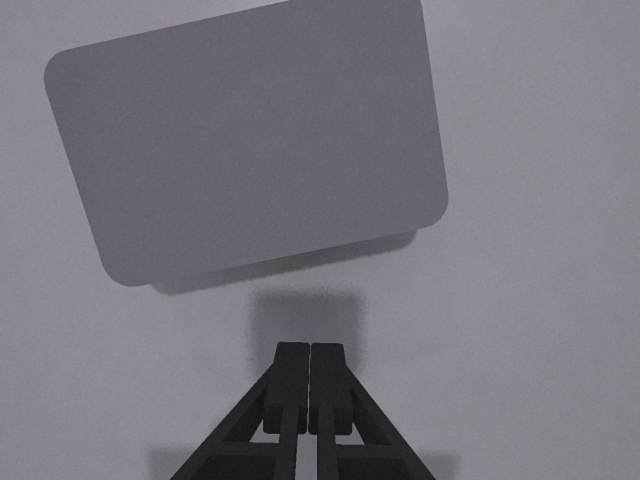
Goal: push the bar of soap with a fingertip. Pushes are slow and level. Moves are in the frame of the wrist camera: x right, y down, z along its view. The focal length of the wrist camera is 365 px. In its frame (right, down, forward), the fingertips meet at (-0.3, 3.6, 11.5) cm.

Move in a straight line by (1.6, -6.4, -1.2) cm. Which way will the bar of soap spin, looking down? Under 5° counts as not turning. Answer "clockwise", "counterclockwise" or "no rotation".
counterclockwise

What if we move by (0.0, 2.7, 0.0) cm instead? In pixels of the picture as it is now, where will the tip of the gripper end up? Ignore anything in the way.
(310, 440)

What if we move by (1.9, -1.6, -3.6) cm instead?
(391, 331)

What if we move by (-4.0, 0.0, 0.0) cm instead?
(183, 353)
